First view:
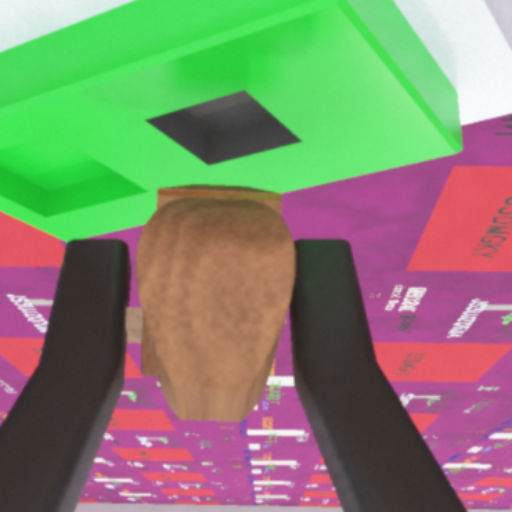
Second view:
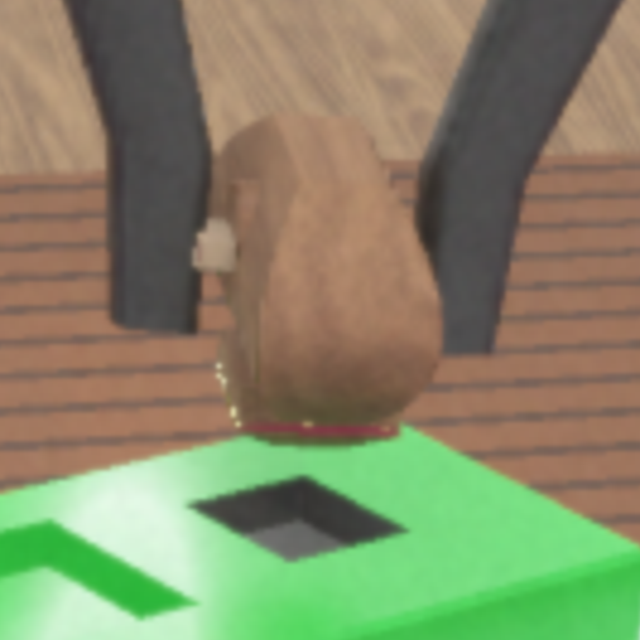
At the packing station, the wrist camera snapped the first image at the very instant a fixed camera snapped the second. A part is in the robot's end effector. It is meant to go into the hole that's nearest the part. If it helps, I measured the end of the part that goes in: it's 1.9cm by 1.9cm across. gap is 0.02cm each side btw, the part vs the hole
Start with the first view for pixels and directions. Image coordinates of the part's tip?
(220, 195)
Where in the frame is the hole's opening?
(225, 131)
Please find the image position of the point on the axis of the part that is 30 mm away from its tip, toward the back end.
(212, 374)
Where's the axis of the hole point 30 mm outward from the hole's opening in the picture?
(219, 302)
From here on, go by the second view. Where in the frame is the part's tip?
(304, 434)
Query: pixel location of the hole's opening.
(297, 517)
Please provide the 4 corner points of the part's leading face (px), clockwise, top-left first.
(265, 420), (333, 422), (344, 448), (274, 446)
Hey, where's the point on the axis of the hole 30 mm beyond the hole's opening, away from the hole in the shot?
(322, 277)
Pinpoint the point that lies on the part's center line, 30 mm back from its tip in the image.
(326, 188)
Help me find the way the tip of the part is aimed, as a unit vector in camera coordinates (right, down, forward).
[-0.11, 0.91, 0.39]
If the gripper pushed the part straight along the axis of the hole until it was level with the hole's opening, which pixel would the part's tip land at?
(295, 523)
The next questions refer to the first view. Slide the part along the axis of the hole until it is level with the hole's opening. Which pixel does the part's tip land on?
(222, 135)
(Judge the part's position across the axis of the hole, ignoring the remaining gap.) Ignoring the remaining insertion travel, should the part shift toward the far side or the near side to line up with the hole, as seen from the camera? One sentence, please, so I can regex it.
It should shift toward the near side.
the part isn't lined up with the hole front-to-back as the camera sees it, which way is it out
back, away from the camera
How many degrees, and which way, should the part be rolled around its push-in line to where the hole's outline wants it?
33.2° counterclockwise.
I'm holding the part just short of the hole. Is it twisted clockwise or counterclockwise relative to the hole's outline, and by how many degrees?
Clockwise, 33.2 degrees.
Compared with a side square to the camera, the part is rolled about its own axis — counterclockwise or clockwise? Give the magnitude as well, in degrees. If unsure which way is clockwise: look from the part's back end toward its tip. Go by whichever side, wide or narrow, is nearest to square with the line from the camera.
counterclockwise, 0.4 degrees
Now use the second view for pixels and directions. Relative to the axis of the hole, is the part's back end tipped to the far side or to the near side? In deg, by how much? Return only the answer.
far side, 0.8 degrees
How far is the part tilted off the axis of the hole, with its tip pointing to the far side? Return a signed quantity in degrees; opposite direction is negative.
-0.8
